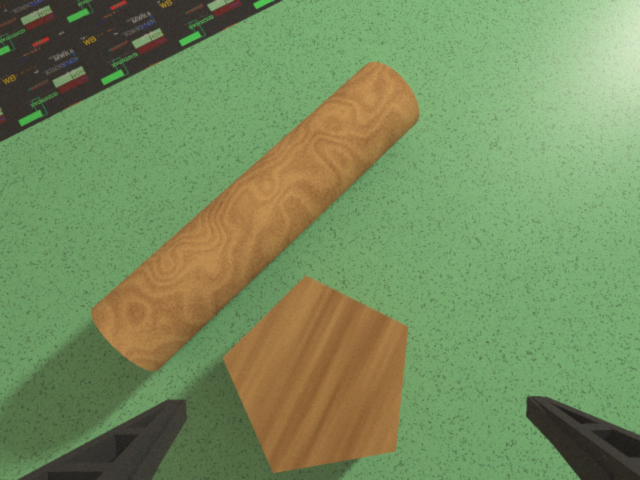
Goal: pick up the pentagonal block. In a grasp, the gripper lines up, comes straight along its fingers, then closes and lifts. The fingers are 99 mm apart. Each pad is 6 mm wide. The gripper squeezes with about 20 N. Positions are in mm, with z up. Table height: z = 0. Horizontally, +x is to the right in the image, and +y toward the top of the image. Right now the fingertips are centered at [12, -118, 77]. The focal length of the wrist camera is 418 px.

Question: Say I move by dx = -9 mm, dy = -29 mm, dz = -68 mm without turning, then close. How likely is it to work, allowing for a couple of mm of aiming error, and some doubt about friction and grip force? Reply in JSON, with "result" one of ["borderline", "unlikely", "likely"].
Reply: {"result": "unlikely"}

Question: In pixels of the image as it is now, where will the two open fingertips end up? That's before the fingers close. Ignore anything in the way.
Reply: [209, 457] and [438, 455]

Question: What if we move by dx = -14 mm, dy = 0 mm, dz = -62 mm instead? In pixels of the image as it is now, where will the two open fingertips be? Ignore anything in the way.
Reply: [200, 389] and [427, 386]

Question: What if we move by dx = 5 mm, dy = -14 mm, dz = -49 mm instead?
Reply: [234, 429] and [484, 426]
